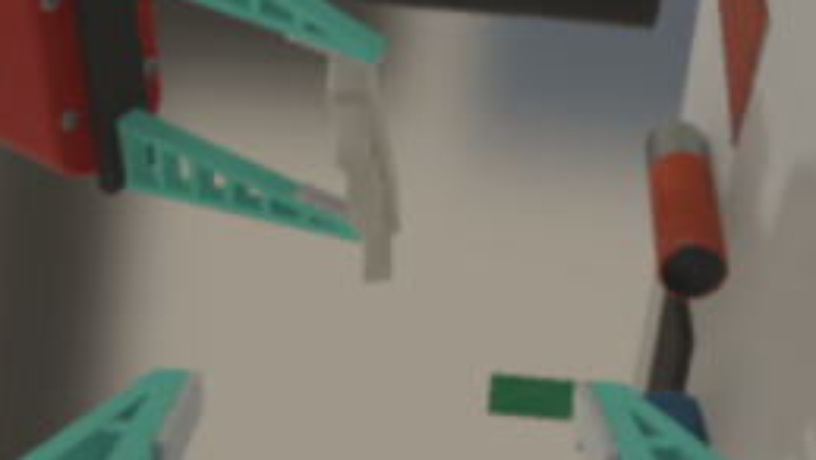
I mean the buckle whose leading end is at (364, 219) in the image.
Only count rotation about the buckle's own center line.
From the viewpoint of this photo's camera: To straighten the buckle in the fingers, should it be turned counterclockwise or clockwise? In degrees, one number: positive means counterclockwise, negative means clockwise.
-10
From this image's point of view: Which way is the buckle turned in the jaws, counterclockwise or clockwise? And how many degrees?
counterclockwise, 10 degrees
